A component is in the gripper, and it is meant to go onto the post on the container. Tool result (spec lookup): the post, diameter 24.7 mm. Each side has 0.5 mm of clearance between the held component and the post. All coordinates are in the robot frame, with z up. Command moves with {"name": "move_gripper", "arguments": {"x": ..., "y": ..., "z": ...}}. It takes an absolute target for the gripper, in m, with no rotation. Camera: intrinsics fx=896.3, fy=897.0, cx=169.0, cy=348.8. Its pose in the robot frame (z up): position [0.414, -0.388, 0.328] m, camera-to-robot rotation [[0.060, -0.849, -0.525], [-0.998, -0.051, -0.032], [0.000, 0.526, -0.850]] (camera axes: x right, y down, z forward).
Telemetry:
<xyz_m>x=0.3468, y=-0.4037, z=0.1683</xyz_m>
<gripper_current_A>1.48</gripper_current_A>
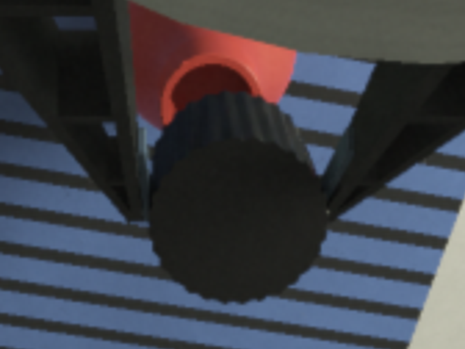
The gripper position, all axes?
x=0.3468, y=-0.4037, z=0.1683
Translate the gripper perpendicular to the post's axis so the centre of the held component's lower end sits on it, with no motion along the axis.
{"name": "move_gripper", "arguments": {"x": 0.3456, "y": -0.4022, "z": 0.1683}}
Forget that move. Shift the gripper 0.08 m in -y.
{"name": "move_gripper", "arguments": {"x": 0.3468, "y": -0.4837, "z": 0.1683}}
